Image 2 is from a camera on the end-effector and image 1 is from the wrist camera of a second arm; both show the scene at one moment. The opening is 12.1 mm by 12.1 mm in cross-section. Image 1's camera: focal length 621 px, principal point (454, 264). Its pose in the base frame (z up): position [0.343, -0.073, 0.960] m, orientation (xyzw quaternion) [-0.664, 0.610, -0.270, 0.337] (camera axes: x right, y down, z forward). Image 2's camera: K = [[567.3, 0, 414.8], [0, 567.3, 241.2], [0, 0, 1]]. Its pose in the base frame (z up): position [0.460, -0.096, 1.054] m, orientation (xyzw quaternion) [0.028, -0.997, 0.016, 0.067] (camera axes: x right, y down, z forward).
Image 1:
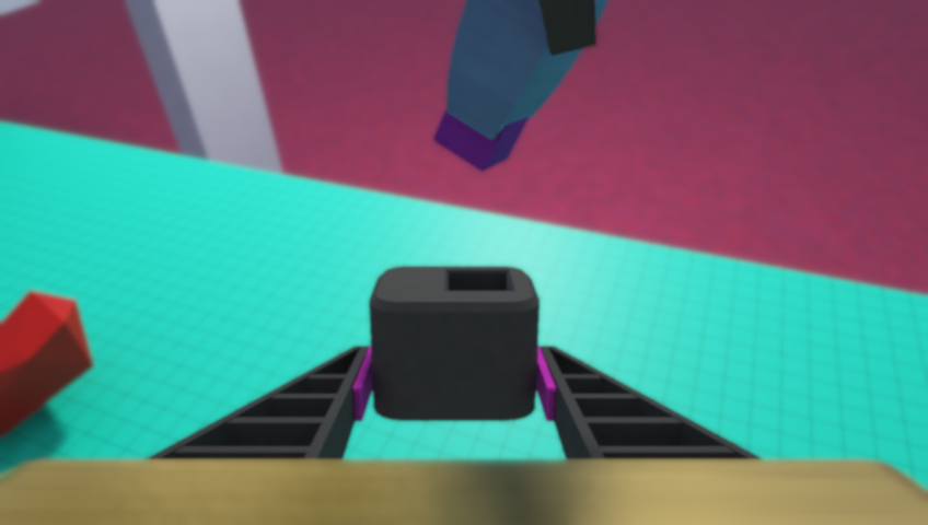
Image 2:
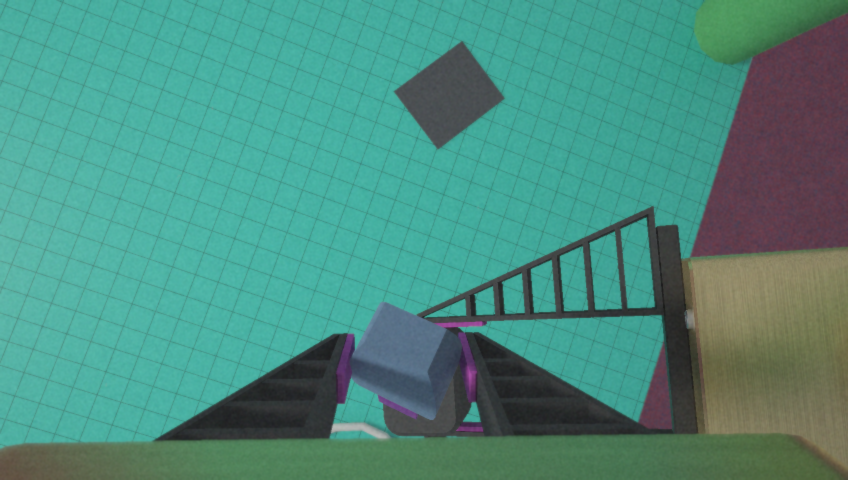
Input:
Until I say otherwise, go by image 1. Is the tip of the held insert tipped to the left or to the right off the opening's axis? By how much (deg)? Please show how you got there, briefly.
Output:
Tip at (470, 151)
20 mm back along its center line: (520, 44)
If it were straight, that would be at (471, 30)
The difference has a component of 48.8 px to the right
At about 6.11 px/mm, that's 48.8 / 6.11 = 8.0 mm
Its rear end leans asin(8.0 / 20) = 24° that way, so its tip points to the left
=> left, 24°
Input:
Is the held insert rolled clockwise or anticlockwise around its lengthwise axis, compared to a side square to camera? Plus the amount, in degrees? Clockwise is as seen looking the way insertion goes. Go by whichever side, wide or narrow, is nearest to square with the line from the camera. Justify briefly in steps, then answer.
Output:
Across its tip, its midline runs from (447, 136) to (493, 166)
Square to the camera, that would run from (444, 138) to (496, 163)
So it's rolled about 18° clockwise
=> clockwise, 18°
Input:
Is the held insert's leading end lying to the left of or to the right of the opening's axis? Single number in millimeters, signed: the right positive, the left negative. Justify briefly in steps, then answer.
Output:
Tip at (470, 151), opening at (478, 279)
Gap along the axis ≈ 25.6 mm
Pushed straight in, it lands at (469, 287)
Its miss has a component of 9.0 px to the left
Scale that way ≈ 5.2 px/mm
Offset = 9.0 / 5.2 = 1.7 mm
=> -1.7
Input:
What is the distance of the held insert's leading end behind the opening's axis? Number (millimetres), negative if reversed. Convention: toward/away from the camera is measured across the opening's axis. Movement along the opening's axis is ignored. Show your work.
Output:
Image 1: tip at (470, 151), opening at (478, 279)
Image 2: tip at (406, 392), opening at (413, 369)
Let g be the gap along the axis, d the offset away from image 1's camera, and s the offset to the right in image 1
s ≈ -1.7 mm
In image 1 it looks 22.7 mm out along the axis: 0.95 g + 0.32 d = 22.7
In image 2 it looks 4.6 mm out along the axis: 0.29 g + 0.81 d - 0.5 s = 4.6
Solving: g = 25.4 mm, d = -4.5 mm
=> -4.5
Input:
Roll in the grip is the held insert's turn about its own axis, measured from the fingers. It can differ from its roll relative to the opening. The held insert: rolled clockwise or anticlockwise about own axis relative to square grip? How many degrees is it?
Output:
clockwise, 26°
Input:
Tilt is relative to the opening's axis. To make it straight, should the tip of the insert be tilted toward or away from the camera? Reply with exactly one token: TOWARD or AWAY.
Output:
TOWARD
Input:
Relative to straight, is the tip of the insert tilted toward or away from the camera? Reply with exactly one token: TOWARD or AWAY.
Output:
AWAY
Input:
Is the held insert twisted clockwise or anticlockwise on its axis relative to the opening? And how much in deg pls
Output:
clockwise, 26°
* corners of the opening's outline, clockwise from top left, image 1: (447, 270), (506, 270), (512, 290), (447, 290)
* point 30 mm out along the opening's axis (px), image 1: (480, 123)
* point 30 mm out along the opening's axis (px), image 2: (383, 388)
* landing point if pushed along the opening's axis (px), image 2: (428, 375)
